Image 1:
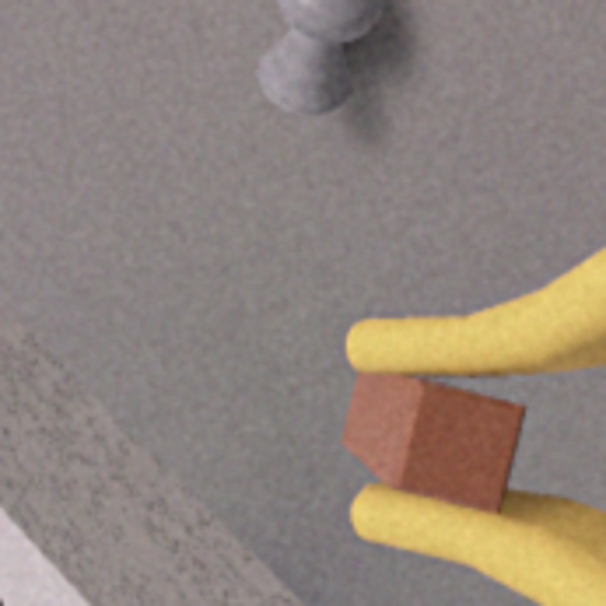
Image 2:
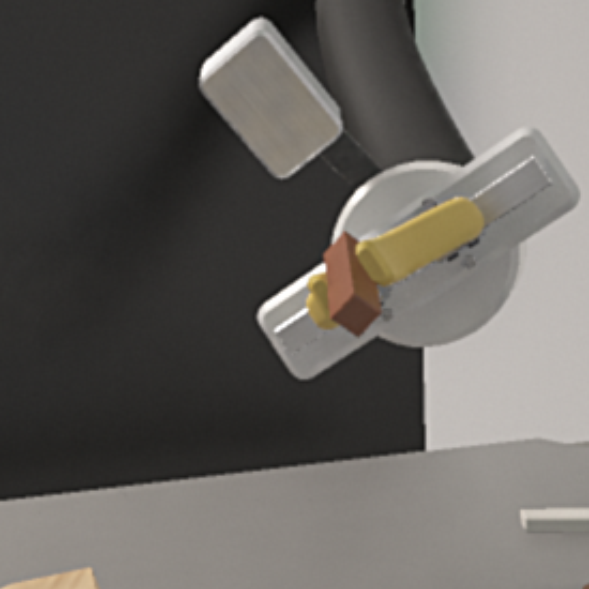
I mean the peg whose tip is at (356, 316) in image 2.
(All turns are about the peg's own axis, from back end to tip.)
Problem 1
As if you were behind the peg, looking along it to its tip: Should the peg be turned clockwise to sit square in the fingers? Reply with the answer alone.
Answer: no
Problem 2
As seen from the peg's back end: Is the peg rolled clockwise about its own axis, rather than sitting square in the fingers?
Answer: yes
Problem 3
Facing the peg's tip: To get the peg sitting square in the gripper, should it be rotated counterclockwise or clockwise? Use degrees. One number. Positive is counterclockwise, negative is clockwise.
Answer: -15
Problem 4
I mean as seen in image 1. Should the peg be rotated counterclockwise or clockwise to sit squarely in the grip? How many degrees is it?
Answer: counterclockwise, 15°
